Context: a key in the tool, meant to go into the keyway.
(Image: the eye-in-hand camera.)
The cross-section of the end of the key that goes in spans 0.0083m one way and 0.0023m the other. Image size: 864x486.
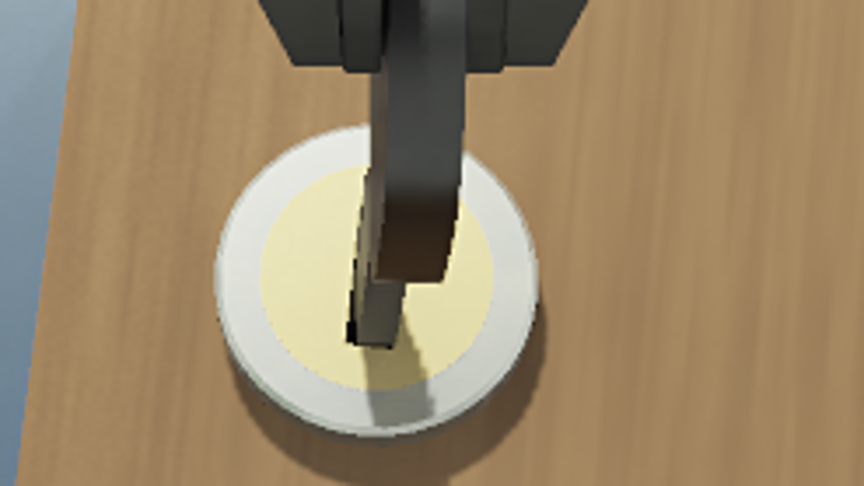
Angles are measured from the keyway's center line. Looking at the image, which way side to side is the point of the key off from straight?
Left
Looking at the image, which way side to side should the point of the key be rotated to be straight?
Right
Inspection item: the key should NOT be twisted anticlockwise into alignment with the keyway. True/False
True
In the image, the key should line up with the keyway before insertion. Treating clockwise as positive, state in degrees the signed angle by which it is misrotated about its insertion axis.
-6°
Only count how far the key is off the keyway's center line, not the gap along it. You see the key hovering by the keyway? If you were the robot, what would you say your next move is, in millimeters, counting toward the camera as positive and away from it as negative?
-1.0 mm
